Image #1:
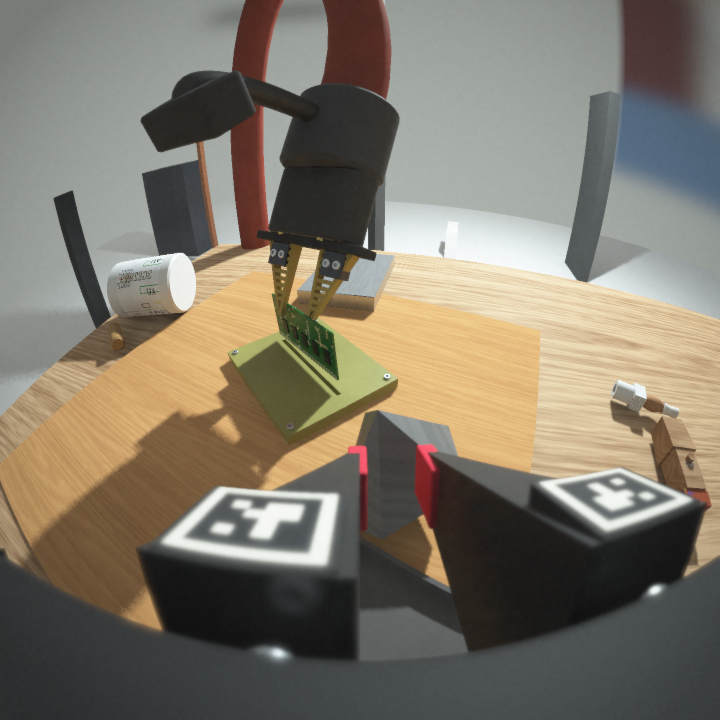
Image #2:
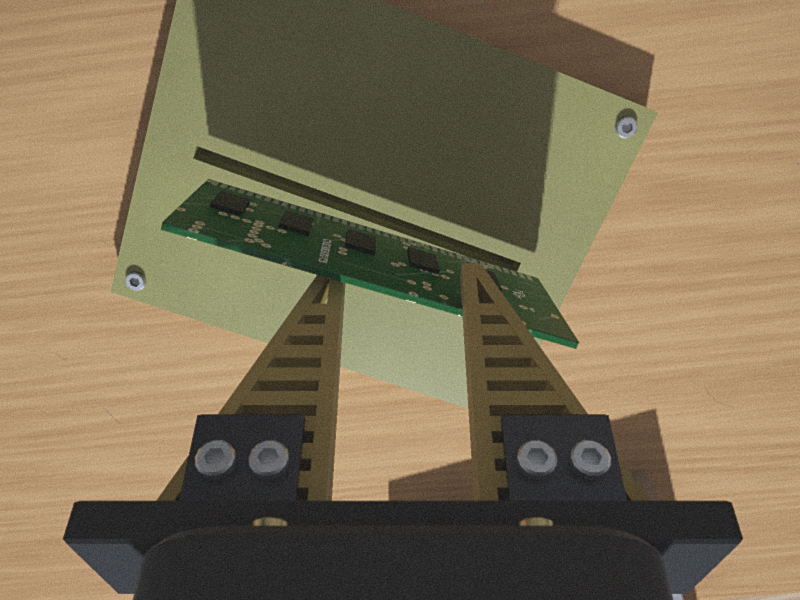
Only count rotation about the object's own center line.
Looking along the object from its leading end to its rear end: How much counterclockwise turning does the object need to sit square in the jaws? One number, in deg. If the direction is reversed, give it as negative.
-18
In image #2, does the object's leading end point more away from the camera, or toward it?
away
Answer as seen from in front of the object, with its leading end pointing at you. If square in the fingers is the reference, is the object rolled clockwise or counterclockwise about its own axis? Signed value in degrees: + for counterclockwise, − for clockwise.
18
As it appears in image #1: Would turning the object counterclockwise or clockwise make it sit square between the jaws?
counterclockwise
